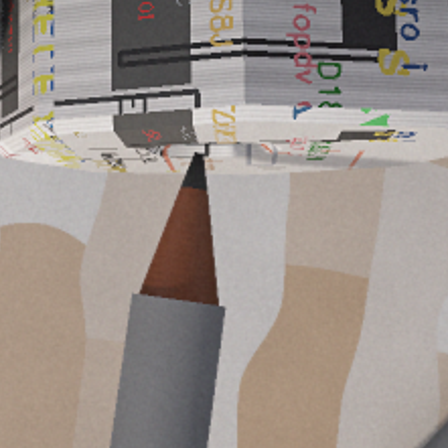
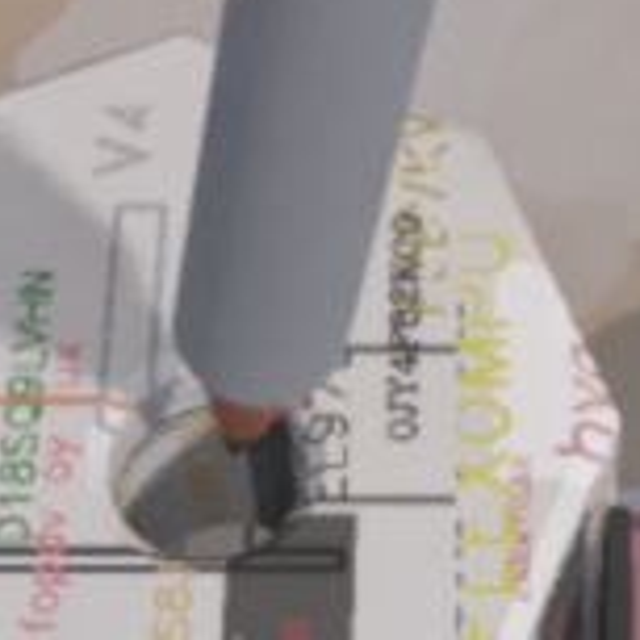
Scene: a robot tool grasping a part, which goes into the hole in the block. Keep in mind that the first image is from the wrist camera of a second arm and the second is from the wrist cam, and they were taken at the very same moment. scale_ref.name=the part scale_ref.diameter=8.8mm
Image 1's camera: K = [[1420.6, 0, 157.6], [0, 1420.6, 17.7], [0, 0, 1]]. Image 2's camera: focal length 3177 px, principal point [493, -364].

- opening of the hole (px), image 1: [214, 150]
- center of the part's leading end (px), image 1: [199, 153]
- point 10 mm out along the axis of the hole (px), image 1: [216, 257]
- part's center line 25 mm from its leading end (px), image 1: [161, 425]
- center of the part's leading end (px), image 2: [234, 447]
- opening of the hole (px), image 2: [206, 455]
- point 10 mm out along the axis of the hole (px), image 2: [192, 365]
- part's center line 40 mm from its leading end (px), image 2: [321, 35]
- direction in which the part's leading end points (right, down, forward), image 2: [-0.15, 0.64, 0.76]
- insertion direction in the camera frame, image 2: [0.00, 0.64, 0.76]
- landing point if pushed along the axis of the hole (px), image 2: [234, 449]
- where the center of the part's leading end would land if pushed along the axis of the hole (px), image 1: [198, 150]
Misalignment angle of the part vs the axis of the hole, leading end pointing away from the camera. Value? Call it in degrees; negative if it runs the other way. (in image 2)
+2
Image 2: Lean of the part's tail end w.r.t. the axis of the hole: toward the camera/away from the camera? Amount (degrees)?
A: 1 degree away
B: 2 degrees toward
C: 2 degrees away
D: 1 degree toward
B
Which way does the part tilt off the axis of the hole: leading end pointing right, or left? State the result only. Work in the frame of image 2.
left
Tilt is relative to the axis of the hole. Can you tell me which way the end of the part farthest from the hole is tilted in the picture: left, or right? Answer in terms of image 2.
Right
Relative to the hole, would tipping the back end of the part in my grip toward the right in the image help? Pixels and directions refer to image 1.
Yes
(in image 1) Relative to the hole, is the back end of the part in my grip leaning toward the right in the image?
No
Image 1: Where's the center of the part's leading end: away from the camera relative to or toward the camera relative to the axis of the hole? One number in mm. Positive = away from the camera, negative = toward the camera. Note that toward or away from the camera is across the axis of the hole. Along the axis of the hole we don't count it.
0
